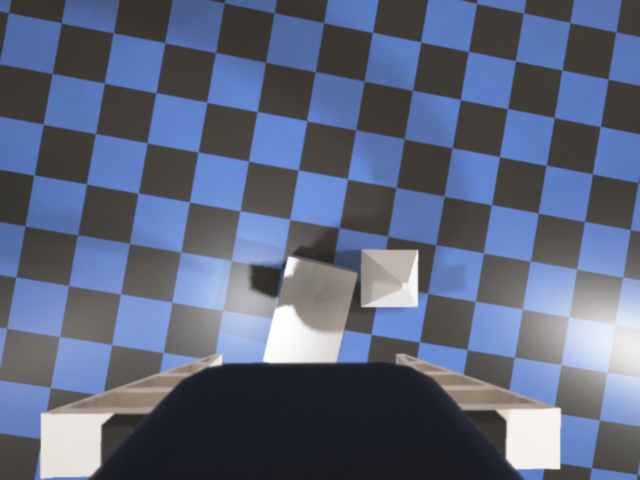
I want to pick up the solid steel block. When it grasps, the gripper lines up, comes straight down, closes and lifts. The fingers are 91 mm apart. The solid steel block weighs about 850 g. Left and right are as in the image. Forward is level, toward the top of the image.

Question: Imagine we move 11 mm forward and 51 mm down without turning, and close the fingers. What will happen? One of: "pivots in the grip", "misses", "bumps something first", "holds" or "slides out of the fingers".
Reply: holds

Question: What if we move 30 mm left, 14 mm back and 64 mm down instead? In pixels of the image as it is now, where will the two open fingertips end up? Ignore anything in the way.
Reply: [209, 340] and [330, 340]

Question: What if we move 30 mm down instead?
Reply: [237, 338] and [381, 338]

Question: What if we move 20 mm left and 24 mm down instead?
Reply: [202, 342] and [352, 342]
